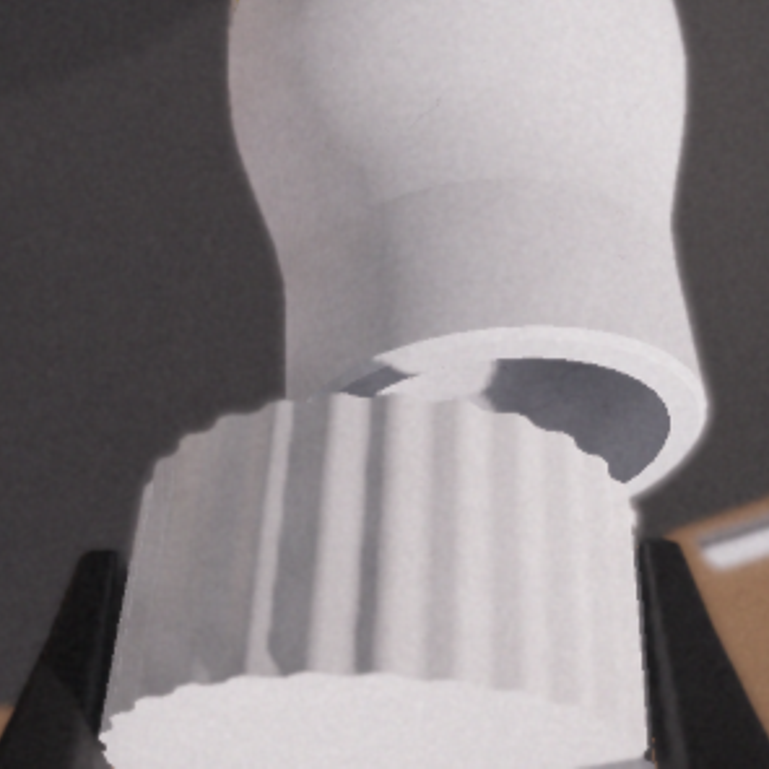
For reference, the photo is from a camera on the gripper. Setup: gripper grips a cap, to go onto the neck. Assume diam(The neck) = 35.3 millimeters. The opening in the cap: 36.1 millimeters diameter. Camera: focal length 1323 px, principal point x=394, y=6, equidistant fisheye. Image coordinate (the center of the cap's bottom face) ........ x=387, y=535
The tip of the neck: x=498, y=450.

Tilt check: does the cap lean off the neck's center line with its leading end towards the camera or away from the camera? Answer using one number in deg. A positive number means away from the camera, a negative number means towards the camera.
6

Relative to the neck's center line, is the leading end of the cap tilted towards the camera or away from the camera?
away

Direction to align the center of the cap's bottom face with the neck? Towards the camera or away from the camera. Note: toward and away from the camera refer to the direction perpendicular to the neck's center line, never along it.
towards

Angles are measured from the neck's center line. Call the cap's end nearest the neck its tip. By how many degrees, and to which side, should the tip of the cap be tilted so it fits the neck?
5° to the left

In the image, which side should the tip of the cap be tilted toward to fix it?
Left

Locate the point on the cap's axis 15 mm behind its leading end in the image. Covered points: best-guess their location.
x=379, y=702

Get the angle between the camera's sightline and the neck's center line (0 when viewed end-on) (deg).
62°

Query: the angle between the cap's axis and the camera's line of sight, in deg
60°

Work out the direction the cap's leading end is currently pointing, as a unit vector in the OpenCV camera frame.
[0.04, -0.60, 0.80]

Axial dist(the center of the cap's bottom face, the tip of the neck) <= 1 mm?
no

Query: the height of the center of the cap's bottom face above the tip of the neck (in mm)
7 mm

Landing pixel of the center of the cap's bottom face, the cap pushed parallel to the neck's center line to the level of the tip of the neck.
x=384, y=464

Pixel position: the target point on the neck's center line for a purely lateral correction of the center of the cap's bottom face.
x=506, y=521
